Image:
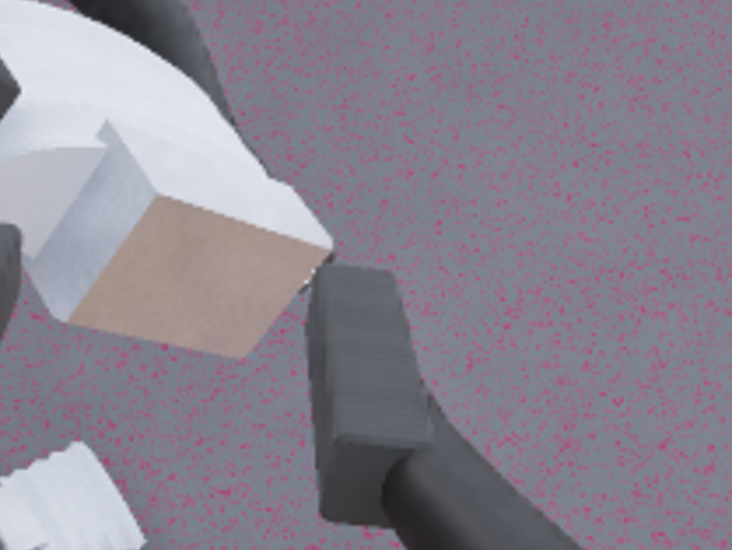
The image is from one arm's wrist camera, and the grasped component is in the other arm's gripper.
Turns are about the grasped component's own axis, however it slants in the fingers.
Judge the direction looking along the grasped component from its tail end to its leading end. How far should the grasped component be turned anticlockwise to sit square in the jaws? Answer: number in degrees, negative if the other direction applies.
7

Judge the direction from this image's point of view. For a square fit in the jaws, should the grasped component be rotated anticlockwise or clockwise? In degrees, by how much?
clockwise, 7 degrees

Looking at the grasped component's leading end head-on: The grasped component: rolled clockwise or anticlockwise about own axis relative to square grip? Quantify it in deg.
anticlockwise, 7 degrees

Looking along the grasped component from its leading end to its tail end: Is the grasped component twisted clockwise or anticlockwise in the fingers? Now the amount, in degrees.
anticlockwise, 7 degrees
